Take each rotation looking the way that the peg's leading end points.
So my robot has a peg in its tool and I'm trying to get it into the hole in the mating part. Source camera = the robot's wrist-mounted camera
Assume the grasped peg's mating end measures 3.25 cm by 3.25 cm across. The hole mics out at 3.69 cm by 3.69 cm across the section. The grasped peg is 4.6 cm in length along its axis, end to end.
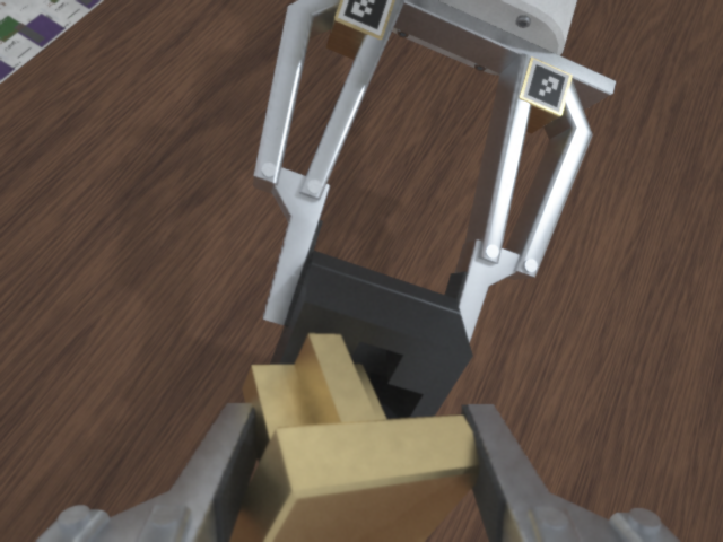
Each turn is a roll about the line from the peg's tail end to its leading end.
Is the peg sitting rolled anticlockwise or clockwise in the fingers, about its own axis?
Clockwise
